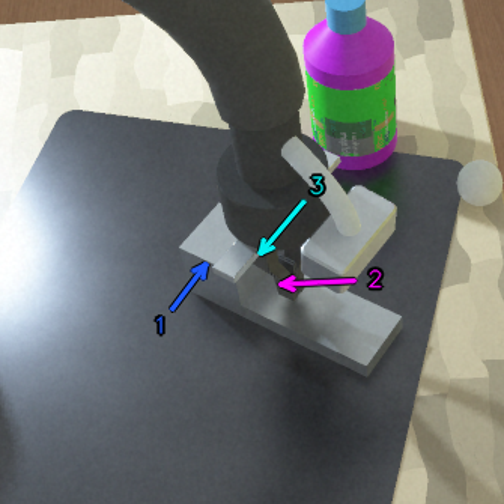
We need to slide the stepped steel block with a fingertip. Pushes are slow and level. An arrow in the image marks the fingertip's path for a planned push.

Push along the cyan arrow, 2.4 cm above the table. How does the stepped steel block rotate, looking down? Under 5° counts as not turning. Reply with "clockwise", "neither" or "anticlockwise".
anticlockwise
